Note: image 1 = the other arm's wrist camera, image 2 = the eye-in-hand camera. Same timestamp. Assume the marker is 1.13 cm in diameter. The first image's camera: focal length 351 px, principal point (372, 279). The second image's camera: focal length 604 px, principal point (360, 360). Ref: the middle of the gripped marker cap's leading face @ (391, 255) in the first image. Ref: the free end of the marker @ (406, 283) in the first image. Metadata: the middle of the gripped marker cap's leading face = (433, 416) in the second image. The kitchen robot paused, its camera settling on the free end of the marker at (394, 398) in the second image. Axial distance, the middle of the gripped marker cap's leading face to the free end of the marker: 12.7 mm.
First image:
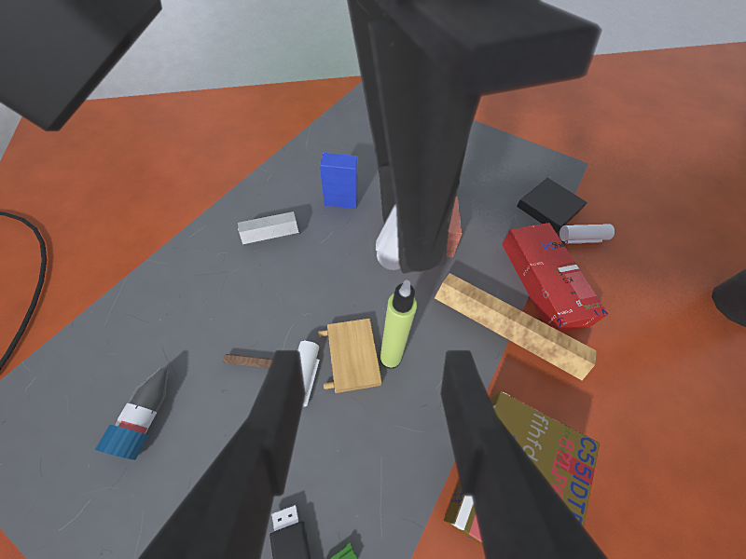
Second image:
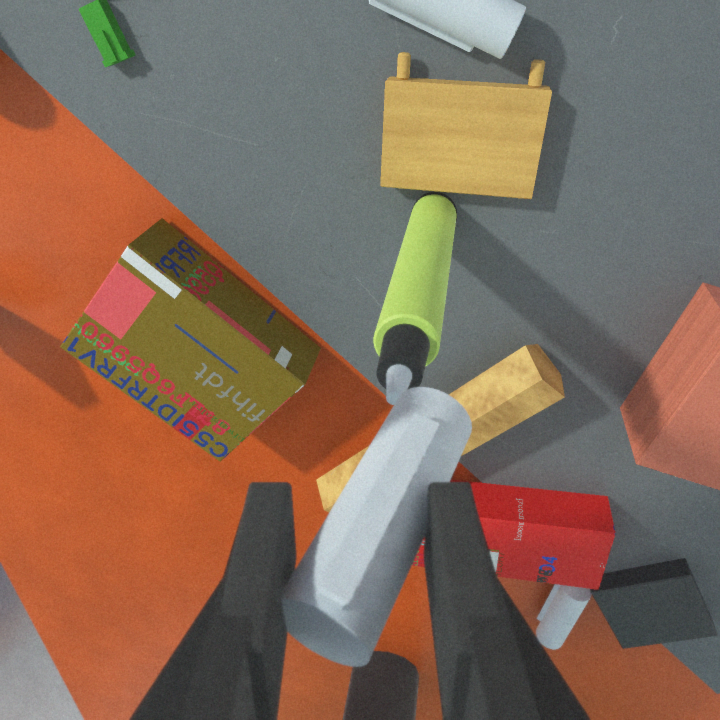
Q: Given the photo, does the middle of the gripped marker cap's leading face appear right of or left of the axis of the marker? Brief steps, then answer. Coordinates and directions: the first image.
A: Leading end at (391, 255), marker at (406, 283)
Gap along the axis ≈ 12.7 mm
Pushed straight on, it lands at (389, 270)
Its miss has a component of 19.0 px left
Scale that way ≈ 2.04 px/mm
Offset = 19.0 / 2.04 = 9.3 mm
Answer: Left
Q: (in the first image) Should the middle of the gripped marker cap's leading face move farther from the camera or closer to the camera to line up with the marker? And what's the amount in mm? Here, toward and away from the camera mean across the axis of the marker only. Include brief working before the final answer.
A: The first image: leading end at (391, 255), marker at (406, 283)
The second image: leading end at (433, 416), marker at (394, 398)
Let g be the gap along the axis, d the offset away from the first image's camera, and s the offset to the right in the first image
s ≈ -9.3 mm
In the first image it looks 11.0 mm out along the axis: 0.53 g + 0.85 d + 0.04 s = 11.0
In the second image it looks 7.7 mm across the axis (right is positive): 0.97 d - 0.24 s = 7.7
Solving: g = 12.4 mm, d = 5.6 mm
Answer: Closer, 5.6 mm
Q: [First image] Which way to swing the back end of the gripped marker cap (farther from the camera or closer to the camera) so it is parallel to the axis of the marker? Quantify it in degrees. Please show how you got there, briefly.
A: Leading end at (391, 255)
10 mm back along its center line: (397, 247)
If it were straight, that would be at (393, 242)
The difference has a component of 3.6 px closer to the camera
At about 1.8 px/mm, that's 3.6 / 1.8 = 2.0 mm
Its back end leans asin(2.0 / 10) = 12° that way, so its leading end points farther from the camera
Answer: Farther, 12 degrees
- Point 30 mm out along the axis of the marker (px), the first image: (415, 245)
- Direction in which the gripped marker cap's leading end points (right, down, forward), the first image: [-0.20, 0.30, 0.93]
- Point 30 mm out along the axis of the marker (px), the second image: (370, 506)
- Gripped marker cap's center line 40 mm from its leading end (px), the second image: (332, 610)
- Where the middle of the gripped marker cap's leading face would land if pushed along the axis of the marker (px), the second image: (438, 377)
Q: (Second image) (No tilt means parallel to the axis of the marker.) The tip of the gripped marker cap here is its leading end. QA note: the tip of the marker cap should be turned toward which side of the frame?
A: Left
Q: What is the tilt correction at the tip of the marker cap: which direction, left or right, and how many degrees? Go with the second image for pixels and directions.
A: Left, 15°
